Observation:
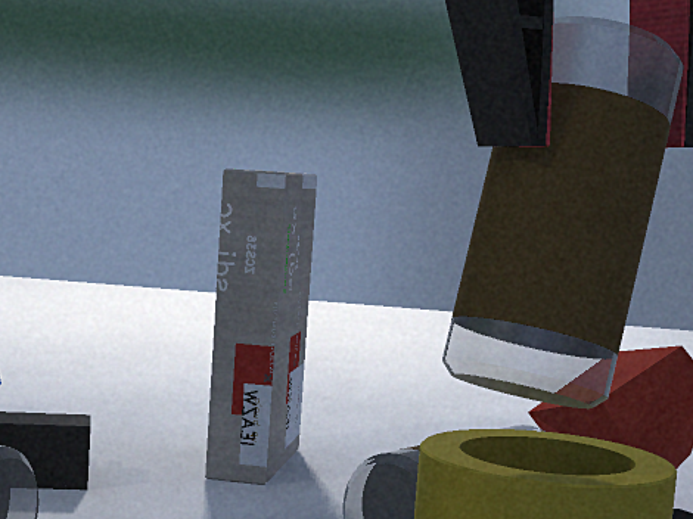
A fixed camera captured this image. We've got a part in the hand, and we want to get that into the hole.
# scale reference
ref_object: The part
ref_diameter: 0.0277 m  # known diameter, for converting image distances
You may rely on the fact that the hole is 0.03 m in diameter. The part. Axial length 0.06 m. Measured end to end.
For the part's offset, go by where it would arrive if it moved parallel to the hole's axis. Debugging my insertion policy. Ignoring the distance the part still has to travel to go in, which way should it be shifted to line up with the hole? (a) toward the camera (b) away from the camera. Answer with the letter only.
b
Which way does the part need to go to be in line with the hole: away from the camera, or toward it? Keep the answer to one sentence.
It needs to go away from the camera.
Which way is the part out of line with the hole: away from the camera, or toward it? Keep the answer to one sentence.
It is out of line toward the camera.
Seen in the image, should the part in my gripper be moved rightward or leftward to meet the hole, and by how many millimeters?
Rightward, 5.2 mm
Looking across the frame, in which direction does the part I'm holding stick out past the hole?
To the left.
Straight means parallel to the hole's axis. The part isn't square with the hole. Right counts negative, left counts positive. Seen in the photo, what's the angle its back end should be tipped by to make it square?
7.7°
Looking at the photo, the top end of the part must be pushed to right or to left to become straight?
left
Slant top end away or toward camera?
toward
